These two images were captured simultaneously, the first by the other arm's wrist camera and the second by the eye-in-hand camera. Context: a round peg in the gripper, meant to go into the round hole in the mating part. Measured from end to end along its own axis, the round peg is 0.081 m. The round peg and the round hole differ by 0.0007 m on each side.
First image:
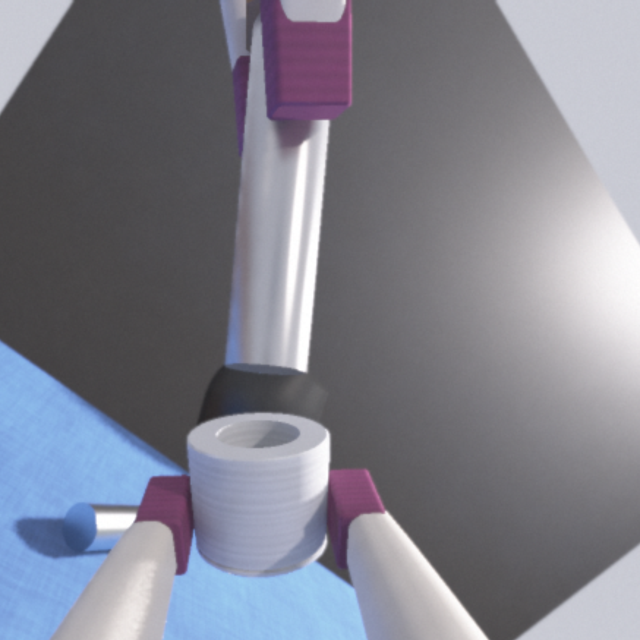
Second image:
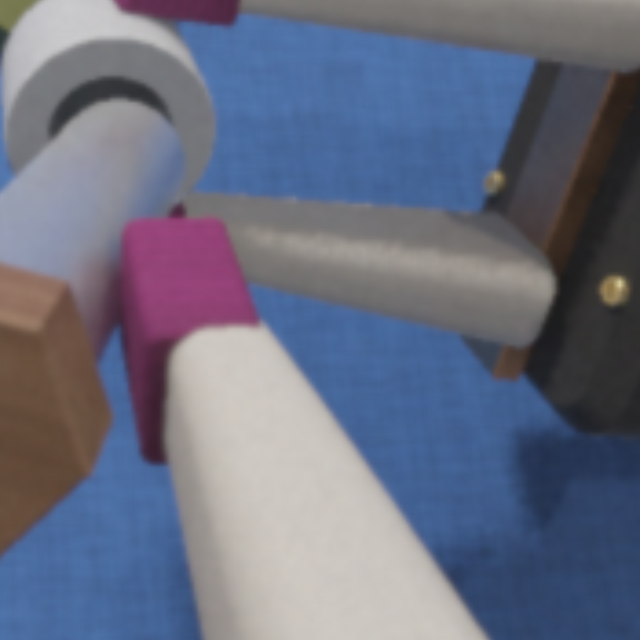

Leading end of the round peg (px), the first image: [265, 369]
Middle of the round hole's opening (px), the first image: [258, 433]
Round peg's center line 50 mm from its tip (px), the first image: [285, 135]
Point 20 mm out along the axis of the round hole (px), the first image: [255, 344]
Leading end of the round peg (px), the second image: [120, 162]
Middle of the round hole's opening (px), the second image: [110, 135]
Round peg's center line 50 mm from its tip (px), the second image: [35, 287]
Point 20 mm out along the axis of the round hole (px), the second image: [125, 194]
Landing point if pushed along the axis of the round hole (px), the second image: [110, 122]
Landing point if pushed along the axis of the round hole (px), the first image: [267, 432]

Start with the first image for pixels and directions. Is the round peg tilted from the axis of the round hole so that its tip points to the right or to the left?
Left

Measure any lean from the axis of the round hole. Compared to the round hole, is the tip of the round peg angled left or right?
Left.

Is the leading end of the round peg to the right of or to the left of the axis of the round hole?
Right

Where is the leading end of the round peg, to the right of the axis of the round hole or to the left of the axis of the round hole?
Right

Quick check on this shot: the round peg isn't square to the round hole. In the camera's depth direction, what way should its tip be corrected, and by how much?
Away from the camera, 18°
